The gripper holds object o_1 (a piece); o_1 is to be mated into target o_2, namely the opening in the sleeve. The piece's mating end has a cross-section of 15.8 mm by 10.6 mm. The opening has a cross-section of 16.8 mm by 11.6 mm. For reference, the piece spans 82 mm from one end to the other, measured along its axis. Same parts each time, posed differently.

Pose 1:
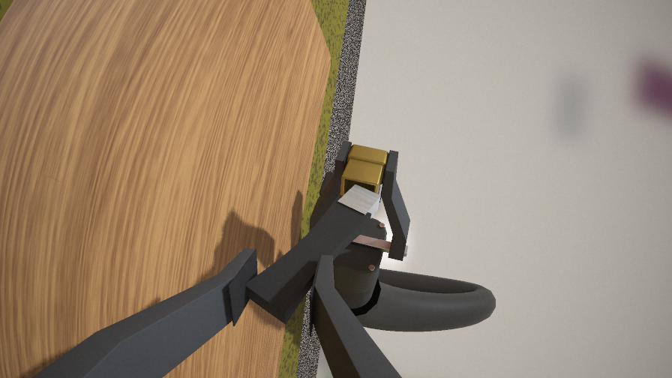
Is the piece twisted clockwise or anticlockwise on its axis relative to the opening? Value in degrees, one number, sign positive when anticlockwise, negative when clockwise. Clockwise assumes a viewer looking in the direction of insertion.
0
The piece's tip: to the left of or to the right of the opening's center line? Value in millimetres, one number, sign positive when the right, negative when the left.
5
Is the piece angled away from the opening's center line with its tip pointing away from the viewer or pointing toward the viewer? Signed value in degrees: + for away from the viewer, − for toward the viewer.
7
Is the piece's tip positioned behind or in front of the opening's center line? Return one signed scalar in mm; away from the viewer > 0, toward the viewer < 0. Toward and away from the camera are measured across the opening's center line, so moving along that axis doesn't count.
-1
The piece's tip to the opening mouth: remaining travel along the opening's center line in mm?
4 mm

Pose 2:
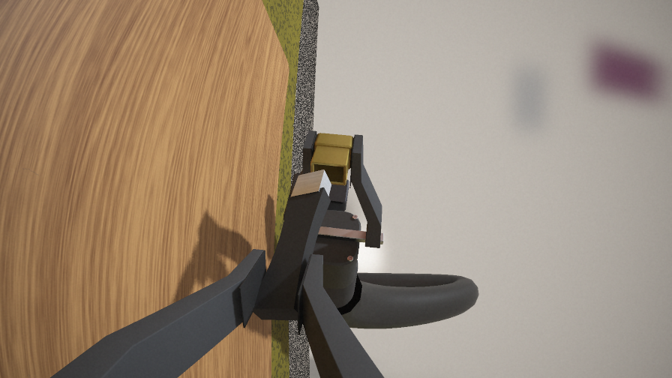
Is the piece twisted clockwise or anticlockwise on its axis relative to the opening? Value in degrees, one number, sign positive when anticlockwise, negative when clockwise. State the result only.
22
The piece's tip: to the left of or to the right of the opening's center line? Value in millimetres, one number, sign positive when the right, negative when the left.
-7
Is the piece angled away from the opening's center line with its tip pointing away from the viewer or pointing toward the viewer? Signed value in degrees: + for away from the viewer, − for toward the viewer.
2
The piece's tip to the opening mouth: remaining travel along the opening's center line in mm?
7 mm

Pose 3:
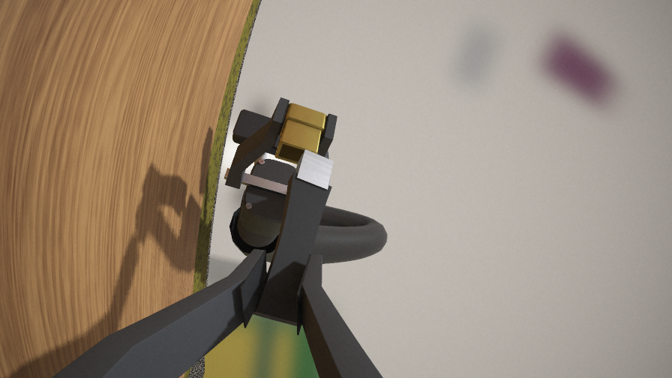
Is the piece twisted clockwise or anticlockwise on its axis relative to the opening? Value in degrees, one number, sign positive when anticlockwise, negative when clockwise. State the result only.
-3
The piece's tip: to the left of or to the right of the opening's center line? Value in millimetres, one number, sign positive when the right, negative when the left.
11
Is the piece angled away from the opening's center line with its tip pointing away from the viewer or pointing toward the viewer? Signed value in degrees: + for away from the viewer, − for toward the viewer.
2
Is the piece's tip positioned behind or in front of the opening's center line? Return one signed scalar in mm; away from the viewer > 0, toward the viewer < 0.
-4
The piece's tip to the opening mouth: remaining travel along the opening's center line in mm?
3 mm

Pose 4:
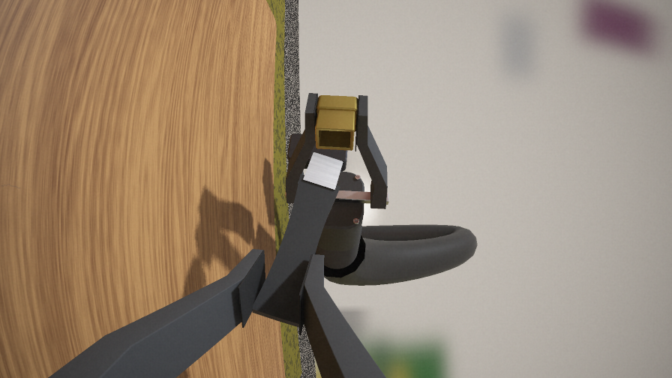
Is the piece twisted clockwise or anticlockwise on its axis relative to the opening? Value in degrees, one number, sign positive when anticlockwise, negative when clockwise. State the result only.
-12
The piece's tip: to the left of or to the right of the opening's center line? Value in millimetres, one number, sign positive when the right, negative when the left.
-3
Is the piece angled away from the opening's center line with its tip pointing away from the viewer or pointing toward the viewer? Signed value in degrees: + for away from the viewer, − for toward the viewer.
-3
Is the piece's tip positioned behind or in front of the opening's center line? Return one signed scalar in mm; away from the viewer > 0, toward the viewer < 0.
5
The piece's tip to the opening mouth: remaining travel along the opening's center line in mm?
12 mm

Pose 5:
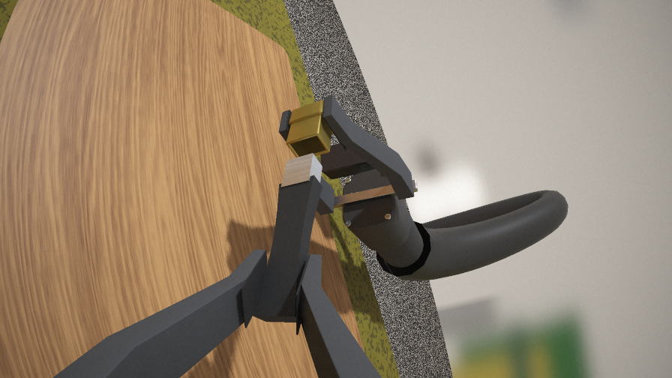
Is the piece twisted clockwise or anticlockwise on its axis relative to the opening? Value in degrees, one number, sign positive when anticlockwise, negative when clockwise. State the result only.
0
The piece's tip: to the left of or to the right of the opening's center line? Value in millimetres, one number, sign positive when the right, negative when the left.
0
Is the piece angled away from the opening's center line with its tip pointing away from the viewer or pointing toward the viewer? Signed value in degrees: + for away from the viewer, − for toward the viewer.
0
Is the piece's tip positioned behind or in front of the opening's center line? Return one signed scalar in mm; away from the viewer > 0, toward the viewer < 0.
0
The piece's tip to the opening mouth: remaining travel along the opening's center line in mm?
11 mm

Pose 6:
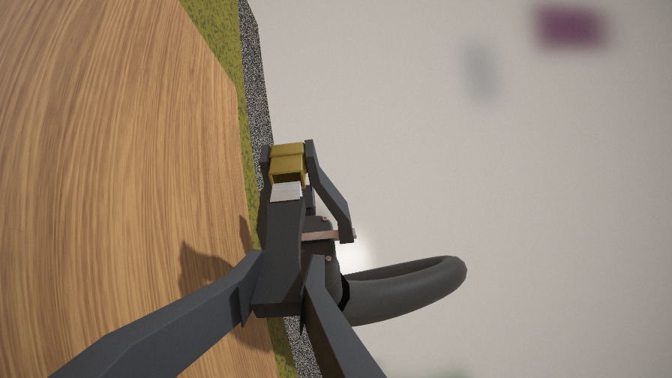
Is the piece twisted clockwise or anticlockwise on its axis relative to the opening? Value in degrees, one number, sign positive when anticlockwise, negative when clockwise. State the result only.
-1
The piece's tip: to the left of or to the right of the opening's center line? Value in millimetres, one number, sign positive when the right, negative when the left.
1
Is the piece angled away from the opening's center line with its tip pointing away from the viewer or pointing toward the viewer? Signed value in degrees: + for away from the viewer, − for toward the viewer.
9
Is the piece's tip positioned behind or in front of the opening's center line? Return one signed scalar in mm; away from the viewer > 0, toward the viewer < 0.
-2
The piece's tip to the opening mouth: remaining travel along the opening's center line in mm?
10 mm

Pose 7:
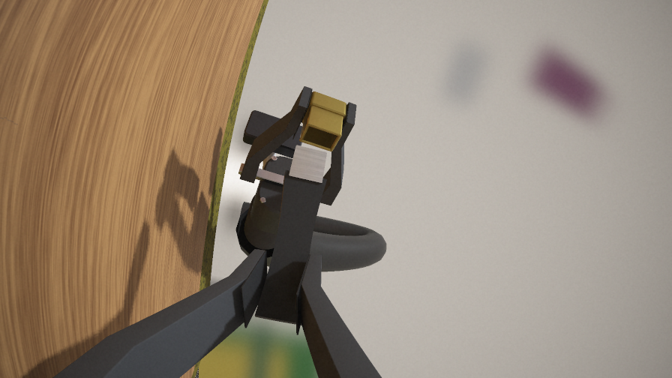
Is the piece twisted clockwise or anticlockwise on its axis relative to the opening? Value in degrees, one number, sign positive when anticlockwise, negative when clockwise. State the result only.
7
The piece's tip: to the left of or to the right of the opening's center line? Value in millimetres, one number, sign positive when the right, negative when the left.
-4
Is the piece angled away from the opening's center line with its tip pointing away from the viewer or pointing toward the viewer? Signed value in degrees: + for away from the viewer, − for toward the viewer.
-6
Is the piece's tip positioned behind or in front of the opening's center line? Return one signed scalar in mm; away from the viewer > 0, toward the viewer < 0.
-6
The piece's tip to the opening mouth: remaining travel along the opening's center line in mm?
18 mm

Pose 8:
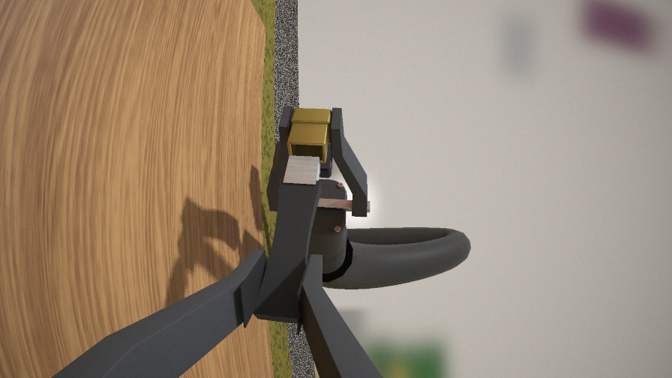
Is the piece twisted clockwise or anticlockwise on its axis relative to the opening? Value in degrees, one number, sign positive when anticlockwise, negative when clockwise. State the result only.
0
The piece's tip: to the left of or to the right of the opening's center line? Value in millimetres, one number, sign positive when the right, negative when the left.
0
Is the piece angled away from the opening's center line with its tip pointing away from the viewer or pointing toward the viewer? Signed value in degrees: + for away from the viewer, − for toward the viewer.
0
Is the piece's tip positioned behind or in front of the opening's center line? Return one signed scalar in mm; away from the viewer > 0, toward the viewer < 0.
0
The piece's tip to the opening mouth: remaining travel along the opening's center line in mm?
7 mm
